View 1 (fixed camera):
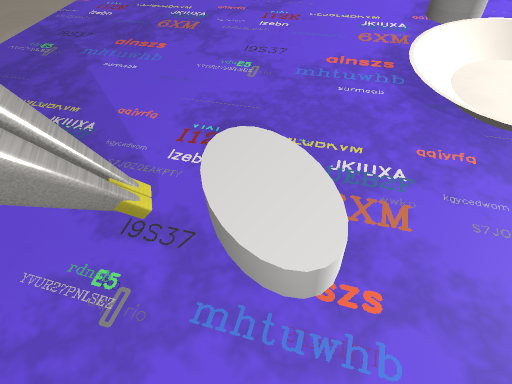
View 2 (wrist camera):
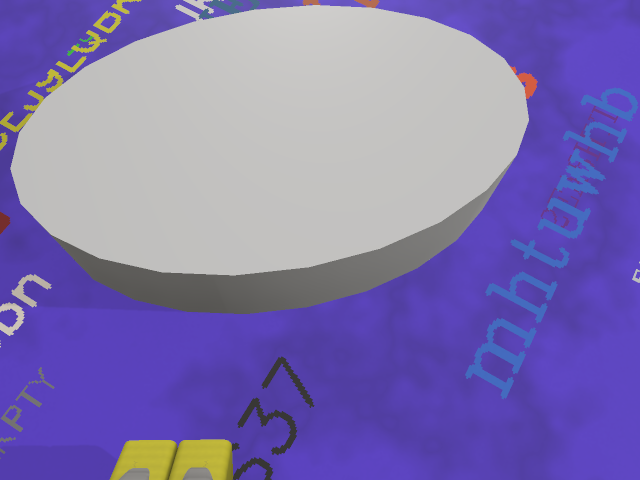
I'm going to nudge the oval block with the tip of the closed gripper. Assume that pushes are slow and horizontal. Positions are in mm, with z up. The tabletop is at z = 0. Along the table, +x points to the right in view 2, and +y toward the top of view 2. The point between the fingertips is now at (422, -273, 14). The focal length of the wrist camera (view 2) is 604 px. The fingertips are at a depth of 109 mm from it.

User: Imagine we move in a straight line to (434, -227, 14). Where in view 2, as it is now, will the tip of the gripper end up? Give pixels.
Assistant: (256, 229)

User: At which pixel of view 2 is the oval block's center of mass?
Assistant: (280, 158)

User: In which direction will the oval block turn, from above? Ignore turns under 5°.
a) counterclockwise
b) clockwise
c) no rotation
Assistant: c
